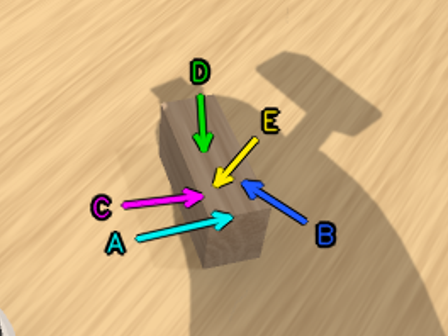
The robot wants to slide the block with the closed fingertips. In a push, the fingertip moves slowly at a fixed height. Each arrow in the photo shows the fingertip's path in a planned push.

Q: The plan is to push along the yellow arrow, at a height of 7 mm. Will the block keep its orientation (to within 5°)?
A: No
